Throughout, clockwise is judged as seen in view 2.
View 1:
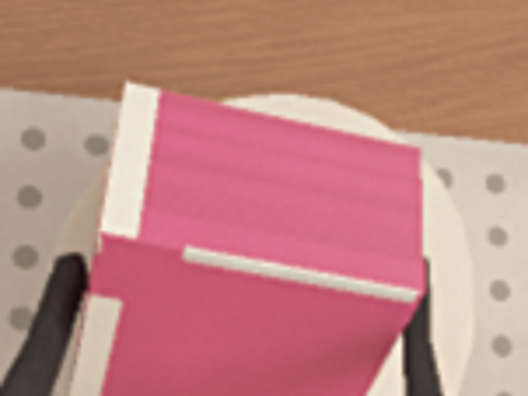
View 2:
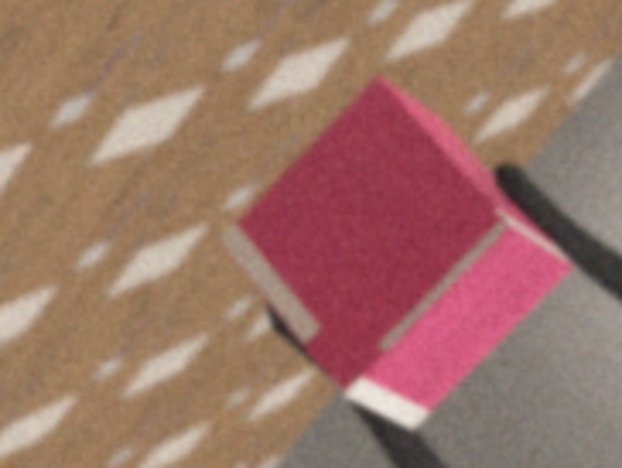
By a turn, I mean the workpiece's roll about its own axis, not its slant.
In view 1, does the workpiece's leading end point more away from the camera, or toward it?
away
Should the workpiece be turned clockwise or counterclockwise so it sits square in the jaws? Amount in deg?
clockwise, 18°
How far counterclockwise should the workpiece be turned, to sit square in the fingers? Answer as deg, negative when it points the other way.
-18
